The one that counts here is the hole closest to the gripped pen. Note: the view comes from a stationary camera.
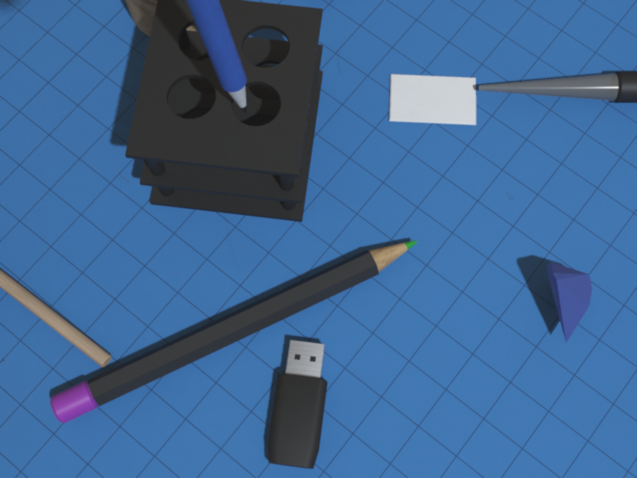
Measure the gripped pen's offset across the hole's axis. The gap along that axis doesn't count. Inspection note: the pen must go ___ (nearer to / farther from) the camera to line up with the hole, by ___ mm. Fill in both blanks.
Farther from, 3.3 mm
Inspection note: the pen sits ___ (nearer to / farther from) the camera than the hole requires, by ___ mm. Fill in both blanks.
Nearer to, 3.3 mm
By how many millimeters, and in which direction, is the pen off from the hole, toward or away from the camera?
3.3 mm toward the camera
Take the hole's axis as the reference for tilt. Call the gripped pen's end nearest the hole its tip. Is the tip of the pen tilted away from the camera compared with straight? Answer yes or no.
no
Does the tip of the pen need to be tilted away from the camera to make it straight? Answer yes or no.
yes
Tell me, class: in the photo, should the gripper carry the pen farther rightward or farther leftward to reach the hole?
It should carry it farther rightward.
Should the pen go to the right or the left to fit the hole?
It should go to the right.
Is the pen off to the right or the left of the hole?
It's off to the left.
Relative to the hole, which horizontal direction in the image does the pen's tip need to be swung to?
Left
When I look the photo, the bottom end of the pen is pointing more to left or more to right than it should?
right
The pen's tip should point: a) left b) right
a
